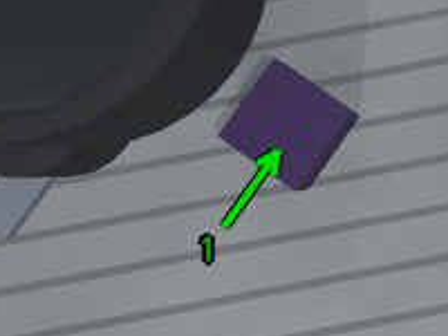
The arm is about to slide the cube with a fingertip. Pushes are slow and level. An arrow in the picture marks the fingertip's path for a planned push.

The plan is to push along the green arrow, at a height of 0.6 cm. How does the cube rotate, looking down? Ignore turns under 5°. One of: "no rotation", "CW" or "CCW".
no rotation
